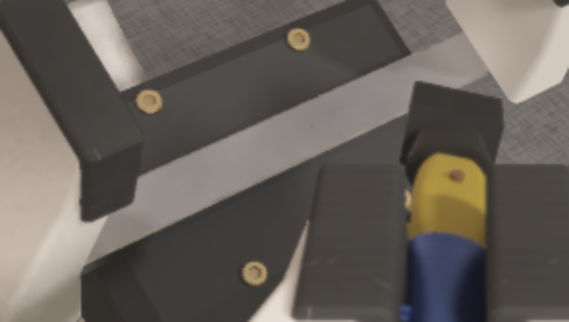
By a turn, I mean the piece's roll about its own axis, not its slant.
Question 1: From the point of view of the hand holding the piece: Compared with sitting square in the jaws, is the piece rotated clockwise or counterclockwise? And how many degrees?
13 deg clockwise
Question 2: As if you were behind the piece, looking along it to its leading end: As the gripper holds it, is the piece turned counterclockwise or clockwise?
clockwise
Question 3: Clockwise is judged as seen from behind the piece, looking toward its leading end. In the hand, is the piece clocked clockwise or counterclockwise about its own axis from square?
clockwise
